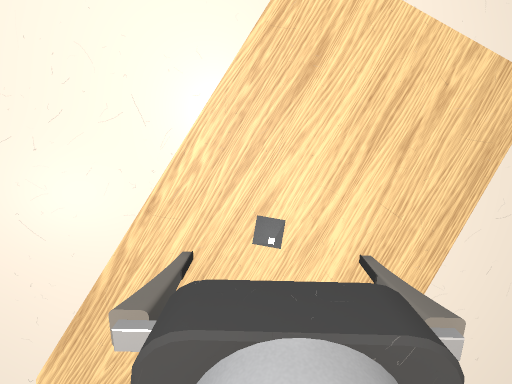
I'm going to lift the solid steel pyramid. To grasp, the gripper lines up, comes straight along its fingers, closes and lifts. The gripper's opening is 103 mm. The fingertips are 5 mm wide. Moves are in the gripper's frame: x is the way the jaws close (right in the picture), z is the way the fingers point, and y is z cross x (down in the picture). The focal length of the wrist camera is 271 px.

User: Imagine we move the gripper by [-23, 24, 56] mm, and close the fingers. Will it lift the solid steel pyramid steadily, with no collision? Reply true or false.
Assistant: false

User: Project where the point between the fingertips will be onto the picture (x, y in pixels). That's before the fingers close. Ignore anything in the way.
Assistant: [244, 251]

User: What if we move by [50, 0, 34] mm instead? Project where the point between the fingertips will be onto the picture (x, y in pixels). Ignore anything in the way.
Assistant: [341, 237]

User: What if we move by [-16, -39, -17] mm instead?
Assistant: [248, 203]
